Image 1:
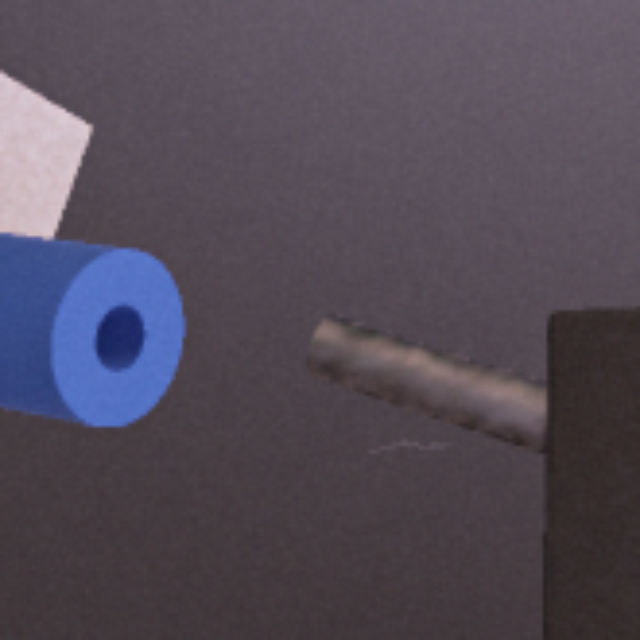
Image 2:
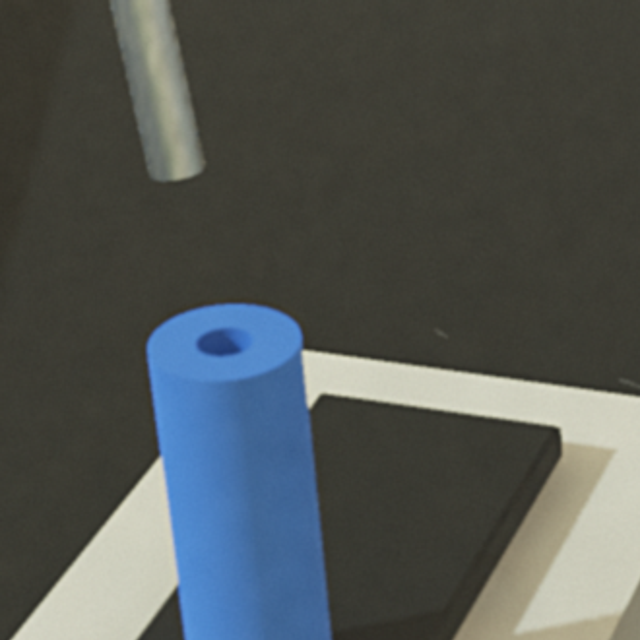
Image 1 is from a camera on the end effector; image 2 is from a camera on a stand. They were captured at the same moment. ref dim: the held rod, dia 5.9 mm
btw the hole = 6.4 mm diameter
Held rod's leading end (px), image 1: [326, 347]
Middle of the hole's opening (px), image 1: [120, 338]
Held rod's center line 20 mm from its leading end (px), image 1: [519, 410]
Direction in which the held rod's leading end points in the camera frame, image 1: [-0.90, -0.25, 0.35]
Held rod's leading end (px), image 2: [177, 171]
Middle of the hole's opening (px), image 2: [224, 342]
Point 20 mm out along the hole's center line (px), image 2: [206, 181]
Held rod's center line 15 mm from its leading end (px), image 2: [147, 35]
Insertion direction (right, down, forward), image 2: [-0.01, 0.84, 0.54]
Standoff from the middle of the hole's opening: 22.3 mm
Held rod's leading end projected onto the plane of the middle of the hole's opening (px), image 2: [199, 351]
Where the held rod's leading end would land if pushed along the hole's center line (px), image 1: [142, 318]
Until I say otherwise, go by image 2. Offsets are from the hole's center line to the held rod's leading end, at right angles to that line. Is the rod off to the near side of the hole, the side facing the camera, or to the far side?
near
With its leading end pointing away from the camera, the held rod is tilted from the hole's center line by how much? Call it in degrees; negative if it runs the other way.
-10
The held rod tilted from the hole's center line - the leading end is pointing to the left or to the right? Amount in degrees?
Right, 5 deg
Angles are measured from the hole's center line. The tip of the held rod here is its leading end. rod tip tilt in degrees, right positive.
5
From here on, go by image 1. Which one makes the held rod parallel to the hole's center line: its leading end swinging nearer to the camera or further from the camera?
Further
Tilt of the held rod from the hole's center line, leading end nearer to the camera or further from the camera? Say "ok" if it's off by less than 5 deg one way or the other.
Nearer
